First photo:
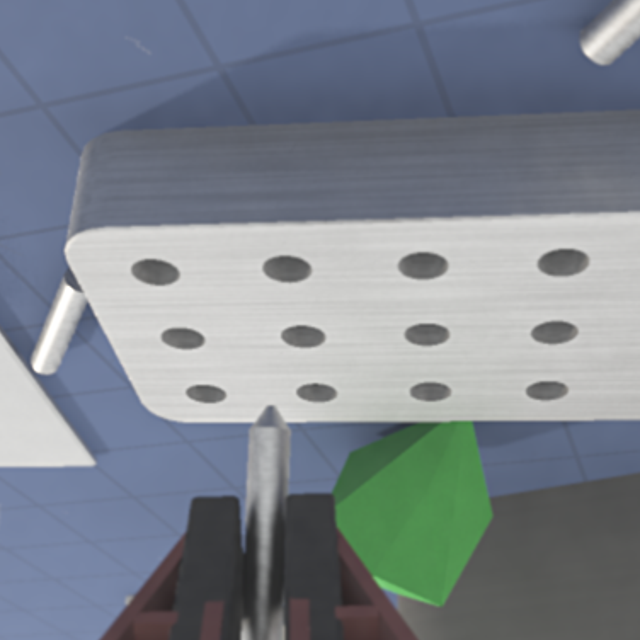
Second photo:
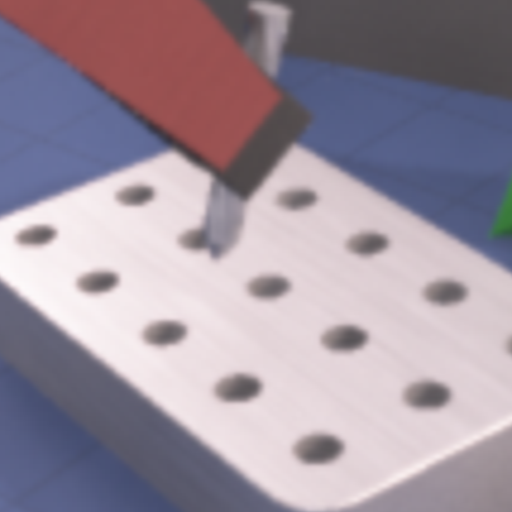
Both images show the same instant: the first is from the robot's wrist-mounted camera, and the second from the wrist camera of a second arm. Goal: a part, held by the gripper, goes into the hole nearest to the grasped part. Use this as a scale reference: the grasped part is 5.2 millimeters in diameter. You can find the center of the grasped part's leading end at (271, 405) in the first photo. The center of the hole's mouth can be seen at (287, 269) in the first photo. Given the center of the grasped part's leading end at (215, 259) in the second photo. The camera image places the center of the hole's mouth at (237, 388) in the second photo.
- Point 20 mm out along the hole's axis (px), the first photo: (278, 400)
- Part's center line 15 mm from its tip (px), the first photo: (266, 525)
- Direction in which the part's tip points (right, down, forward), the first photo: [0.04, -0.98, 0.19]
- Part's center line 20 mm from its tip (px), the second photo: (246, 116)
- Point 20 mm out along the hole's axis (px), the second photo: (226, 263)
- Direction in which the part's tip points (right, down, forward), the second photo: [-0.25, 0.85, 0.47]
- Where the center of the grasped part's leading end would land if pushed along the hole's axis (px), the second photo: (228, 395)
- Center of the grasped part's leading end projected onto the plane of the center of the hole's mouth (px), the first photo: (281, 261)
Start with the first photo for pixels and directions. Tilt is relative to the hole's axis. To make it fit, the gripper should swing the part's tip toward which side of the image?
Right
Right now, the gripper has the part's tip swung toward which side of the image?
Left
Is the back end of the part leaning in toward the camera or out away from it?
away
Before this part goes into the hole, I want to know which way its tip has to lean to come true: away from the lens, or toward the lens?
Away from the lens
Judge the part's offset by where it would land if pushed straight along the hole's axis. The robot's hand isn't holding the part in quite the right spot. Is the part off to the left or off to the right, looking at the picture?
It's off to the left.
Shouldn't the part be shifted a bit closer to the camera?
No
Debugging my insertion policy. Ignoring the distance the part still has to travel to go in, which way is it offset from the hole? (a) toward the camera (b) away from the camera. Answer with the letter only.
a
